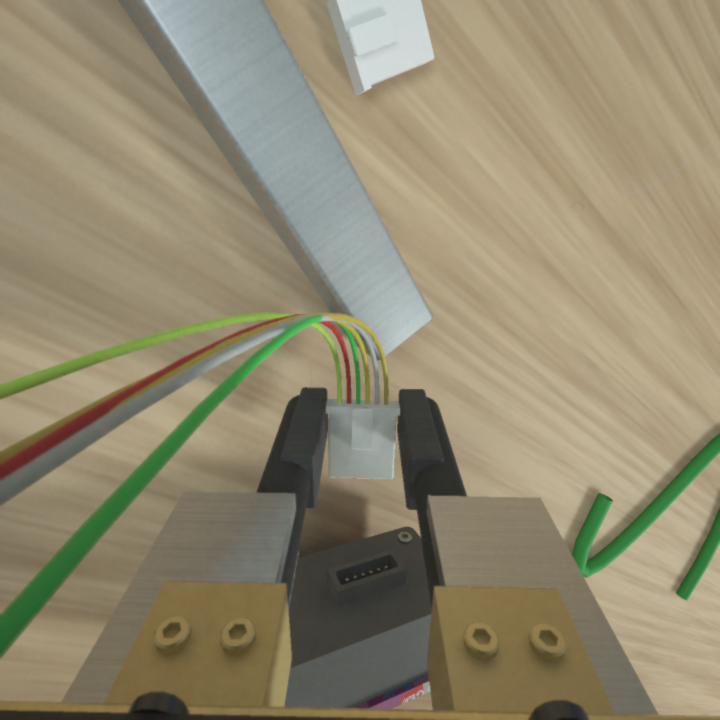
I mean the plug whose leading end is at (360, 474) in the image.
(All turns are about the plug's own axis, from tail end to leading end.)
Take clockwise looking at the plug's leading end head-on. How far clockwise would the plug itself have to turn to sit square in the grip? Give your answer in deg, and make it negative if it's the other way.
0
